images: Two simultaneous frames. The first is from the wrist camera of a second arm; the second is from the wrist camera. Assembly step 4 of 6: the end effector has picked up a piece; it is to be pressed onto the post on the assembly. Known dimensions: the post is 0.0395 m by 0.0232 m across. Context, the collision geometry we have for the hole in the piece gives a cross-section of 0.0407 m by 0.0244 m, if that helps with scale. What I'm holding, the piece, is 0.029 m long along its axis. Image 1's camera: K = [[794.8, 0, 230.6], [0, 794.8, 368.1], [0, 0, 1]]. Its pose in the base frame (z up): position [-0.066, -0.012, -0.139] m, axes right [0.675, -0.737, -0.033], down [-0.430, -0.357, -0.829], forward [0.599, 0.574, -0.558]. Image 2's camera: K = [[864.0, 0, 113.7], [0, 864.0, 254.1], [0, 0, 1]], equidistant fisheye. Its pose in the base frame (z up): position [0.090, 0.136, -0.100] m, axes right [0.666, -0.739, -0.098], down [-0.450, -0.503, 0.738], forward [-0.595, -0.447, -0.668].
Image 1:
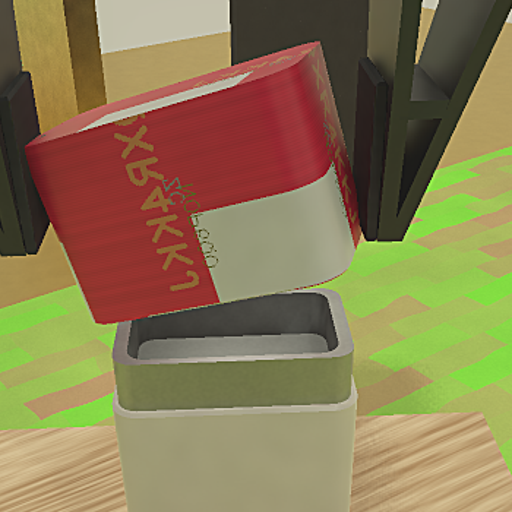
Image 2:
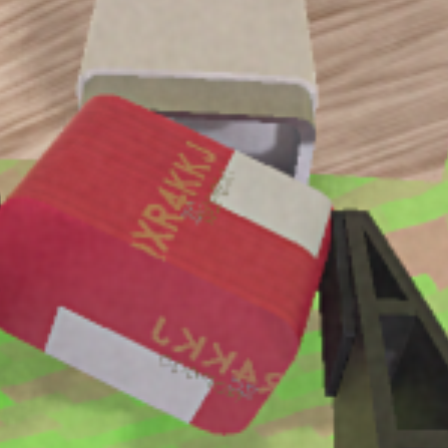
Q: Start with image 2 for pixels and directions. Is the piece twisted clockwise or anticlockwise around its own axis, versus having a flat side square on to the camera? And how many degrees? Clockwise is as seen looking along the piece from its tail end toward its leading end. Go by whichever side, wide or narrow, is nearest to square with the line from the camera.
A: anticlockwise, 3°
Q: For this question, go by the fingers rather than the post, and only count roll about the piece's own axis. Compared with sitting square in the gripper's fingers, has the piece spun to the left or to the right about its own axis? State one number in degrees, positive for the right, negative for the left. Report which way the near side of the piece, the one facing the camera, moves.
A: +17
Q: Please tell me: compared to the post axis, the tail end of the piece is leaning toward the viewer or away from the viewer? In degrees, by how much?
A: toward, 8°
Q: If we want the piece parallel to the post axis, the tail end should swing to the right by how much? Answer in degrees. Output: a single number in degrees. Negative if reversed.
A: +15
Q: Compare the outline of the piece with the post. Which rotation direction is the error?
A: Clockwise
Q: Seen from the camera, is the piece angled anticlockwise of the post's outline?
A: No
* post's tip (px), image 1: (231, 323)
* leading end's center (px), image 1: (228, 271)
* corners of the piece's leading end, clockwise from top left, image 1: (142, 264), (368, 216), (345, 281), (81, 330)
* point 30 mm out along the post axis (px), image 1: (225, 152)
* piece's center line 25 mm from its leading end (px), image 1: (179, 121)
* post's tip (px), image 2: (194, 165)
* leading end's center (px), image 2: (191, 205)
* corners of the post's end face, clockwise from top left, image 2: (74, 107), (318, 119), (301, 220), (81, 208)
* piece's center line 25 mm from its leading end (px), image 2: (138, 304)
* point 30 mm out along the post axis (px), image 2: (186, 303)
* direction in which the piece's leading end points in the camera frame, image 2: [0.36, -0.60, 0.72]
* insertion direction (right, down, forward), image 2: [0.10, -0.74, 0.67]
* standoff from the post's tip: 10 mm
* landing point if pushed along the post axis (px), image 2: (193, 165)
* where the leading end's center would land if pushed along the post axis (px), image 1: (230, 323)
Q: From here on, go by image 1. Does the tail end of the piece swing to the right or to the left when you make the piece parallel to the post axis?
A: right
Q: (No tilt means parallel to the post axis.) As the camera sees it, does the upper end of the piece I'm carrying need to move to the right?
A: Yes
